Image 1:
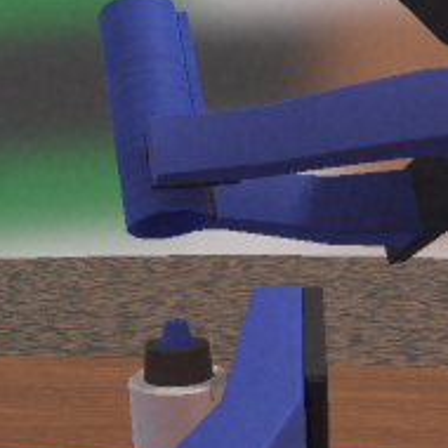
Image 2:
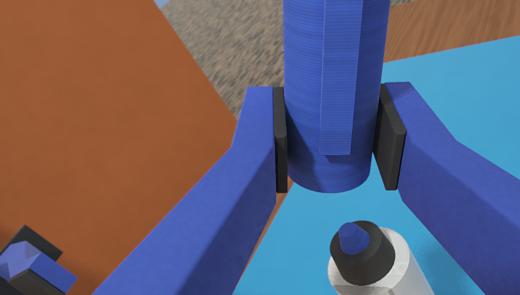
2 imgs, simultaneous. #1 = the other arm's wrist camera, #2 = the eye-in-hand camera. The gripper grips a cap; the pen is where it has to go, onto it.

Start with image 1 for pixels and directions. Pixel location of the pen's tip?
[175, 321]
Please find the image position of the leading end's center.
[169, 224]
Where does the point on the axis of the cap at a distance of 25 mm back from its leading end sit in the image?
[153, 123]
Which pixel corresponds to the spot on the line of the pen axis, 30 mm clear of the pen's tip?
[168, 183]
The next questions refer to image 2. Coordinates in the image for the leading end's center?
[327, 167]
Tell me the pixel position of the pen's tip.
[347, 229]
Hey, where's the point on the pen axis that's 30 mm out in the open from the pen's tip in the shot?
[292, 142]
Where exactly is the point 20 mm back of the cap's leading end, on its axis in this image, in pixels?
[331, 86]
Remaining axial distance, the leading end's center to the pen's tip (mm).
20.7 mm
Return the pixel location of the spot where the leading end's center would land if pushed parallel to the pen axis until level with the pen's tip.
[362, 226]
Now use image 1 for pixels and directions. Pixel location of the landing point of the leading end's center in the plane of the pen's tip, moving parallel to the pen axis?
[174, 317]
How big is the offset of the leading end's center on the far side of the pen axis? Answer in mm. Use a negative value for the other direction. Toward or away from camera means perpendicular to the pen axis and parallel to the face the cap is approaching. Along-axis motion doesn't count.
4.1
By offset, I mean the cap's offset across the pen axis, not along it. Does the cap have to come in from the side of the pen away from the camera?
Yes
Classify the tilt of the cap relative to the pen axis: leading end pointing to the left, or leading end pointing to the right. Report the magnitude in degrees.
6° right
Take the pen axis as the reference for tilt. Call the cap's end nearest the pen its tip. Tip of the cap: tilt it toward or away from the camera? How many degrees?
Away, 26°
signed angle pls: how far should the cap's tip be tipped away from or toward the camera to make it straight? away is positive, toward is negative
+26°
